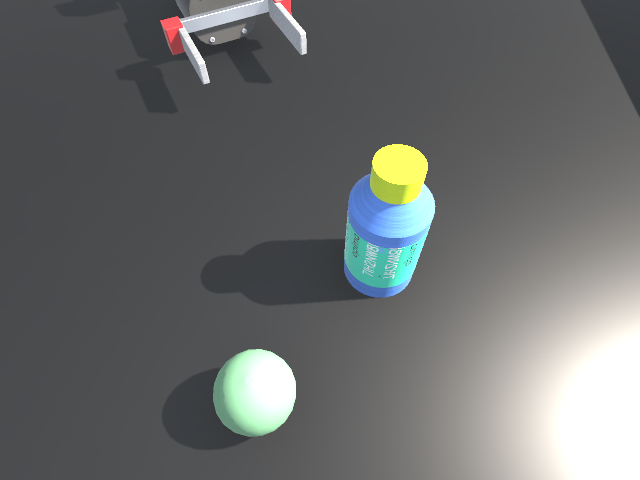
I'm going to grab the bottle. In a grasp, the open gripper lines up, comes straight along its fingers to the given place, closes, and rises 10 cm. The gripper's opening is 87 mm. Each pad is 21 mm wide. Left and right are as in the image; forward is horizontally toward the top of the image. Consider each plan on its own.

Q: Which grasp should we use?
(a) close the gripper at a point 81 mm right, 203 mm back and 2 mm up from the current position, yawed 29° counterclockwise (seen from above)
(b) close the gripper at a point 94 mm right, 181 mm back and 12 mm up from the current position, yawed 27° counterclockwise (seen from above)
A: (b)

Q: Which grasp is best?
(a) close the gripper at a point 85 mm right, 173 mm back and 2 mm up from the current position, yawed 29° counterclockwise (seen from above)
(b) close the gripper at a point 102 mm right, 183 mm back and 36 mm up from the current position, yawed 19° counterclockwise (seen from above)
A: (b)

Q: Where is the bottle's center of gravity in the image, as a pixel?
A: [385, 230]
